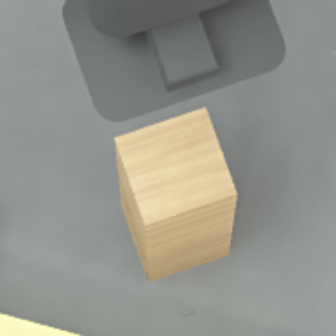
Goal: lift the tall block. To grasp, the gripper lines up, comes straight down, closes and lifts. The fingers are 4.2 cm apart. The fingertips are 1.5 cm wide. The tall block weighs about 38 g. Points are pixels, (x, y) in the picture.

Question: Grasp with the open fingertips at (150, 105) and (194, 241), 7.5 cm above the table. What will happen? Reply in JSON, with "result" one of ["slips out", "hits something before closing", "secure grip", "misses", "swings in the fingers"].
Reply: {"result": "secure grip"}
